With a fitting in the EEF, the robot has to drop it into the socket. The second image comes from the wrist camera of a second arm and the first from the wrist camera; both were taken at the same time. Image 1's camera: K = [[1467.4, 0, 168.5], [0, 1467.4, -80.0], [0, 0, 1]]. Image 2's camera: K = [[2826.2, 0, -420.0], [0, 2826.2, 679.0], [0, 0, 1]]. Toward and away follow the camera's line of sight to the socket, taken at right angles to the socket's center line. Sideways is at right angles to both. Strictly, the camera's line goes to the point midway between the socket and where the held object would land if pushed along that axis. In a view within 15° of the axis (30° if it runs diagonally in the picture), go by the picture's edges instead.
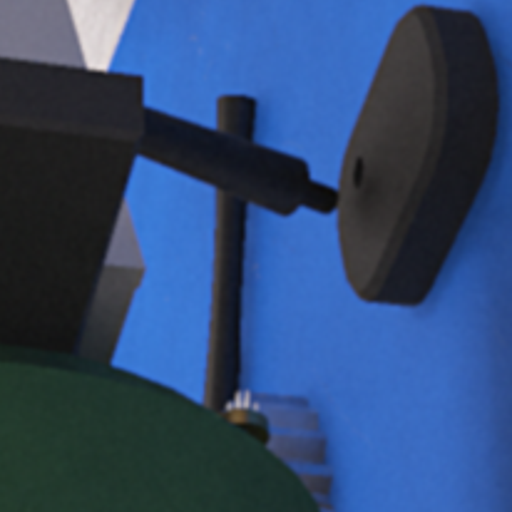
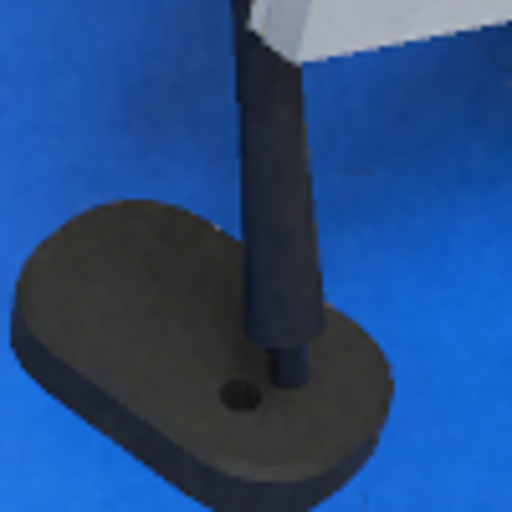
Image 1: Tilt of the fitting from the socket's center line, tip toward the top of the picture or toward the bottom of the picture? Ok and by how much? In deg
12° down
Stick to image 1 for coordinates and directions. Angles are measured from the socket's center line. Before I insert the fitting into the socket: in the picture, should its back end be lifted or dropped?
Dropped
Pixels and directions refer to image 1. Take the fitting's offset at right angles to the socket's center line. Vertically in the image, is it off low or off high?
Low
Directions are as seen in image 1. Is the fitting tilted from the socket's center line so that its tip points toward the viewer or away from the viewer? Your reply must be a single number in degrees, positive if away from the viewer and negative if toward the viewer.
18
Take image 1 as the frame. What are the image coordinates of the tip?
(330, 201)
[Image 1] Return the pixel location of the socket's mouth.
(358, 172)
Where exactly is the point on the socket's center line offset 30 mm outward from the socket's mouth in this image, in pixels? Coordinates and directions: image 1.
(127, 144)
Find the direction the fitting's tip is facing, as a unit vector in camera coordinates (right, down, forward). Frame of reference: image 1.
[0.83, 0.38, 0.40]
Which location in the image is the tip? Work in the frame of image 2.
(289, 379)
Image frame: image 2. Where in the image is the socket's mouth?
(240, 395)
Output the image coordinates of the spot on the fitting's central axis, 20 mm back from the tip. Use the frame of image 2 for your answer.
(276, 200)
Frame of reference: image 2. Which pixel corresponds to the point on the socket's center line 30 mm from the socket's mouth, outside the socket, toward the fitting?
(303, 182)
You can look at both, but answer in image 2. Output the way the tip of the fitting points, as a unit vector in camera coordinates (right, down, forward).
[0.21, 0.76, 0.61]
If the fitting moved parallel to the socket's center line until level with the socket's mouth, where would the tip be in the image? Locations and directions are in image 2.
(282, 400)
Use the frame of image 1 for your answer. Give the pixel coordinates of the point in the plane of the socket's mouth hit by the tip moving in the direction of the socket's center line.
(354, 204)
